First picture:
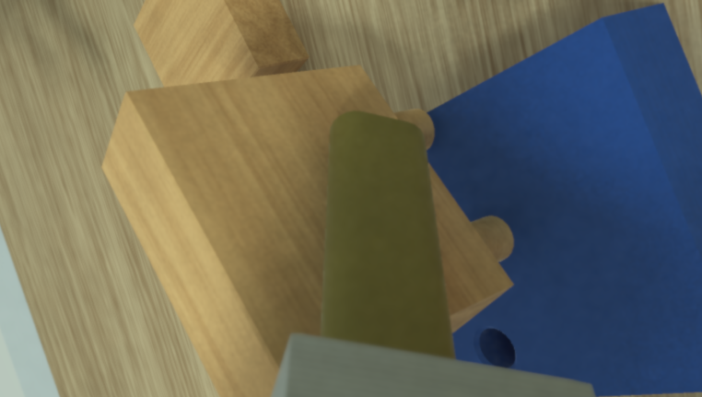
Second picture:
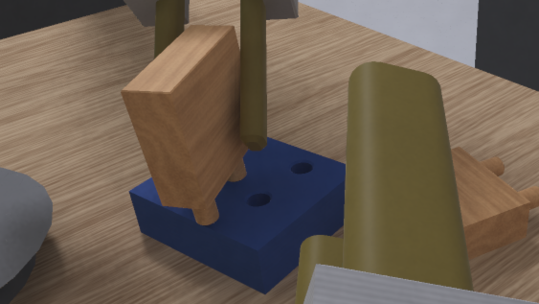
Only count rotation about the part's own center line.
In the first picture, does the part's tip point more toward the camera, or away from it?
Away
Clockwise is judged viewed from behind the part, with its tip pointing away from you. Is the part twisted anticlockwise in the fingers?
No
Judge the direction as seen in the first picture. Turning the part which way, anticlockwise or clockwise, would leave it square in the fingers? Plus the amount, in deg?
15° anticlockwise
